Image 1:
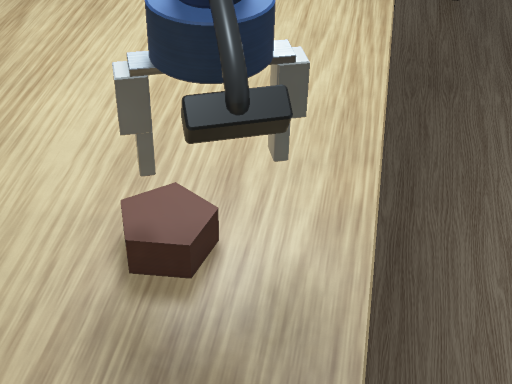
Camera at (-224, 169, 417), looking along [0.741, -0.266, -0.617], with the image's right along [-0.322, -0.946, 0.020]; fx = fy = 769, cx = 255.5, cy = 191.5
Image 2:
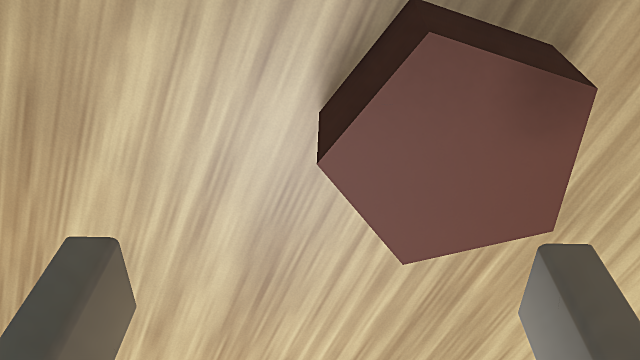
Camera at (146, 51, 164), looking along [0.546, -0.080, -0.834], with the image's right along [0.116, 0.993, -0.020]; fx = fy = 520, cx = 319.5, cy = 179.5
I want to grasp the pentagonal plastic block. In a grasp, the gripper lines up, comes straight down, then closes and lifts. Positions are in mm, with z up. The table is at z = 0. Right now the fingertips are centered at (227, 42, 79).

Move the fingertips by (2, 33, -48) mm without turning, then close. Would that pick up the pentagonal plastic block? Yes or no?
Yes
